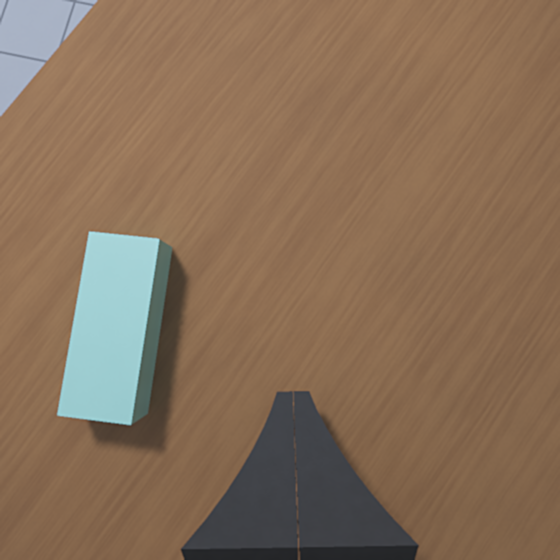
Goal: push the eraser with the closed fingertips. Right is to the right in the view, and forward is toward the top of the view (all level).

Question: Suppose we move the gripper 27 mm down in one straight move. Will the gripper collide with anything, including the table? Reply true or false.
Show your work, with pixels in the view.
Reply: Path of the gripper's tip: (293, 397) to (292, 381)
Height above the table: 8 mm to -19 mm
After 7 mm, a finger hits the table at (293, 398).
Answer: true
